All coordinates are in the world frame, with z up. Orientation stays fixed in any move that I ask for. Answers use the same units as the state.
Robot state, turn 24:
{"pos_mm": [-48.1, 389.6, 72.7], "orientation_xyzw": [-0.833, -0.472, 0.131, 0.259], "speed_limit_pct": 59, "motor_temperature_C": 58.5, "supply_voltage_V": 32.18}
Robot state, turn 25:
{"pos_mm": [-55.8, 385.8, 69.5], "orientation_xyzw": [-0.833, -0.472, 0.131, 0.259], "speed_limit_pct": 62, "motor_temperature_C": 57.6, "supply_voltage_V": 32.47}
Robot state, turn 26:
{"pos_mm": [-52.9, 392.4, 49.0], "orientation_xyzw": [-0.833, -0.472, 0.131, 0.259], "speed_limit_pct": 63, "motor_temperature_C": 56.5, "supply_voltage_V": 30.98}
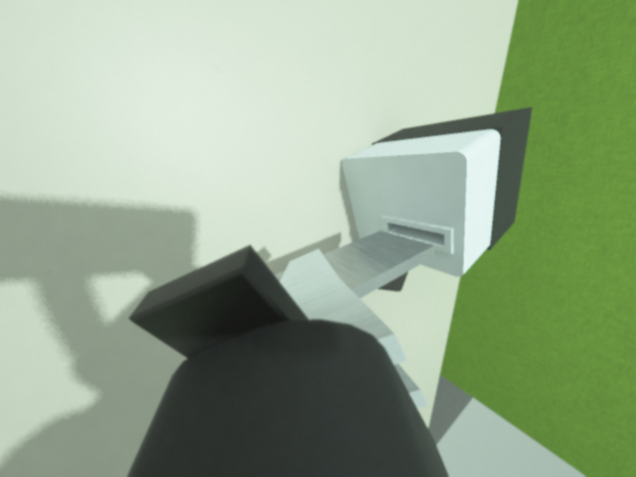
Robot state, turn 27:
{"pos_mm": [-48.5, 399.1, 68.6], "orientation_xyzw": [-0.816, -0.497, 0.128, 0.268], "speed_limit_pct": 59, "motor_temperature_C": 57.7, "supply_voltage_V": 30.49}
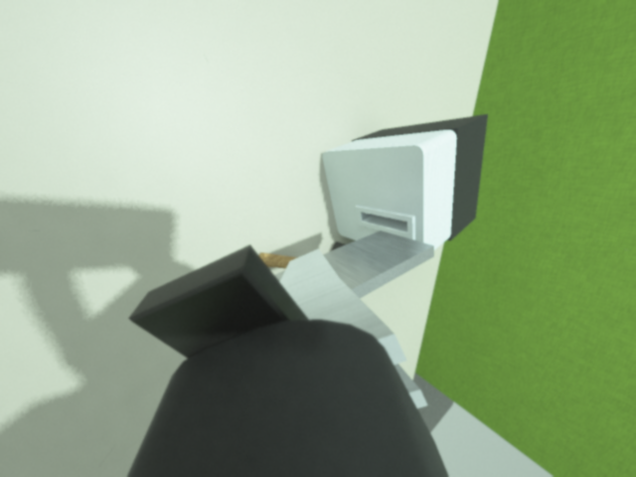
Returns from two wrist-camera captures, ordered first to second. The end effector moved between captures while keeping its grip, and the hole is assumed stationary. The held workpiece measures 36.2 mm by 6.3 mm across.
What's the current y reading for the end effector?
399.1 mm

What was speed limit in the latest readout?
59%
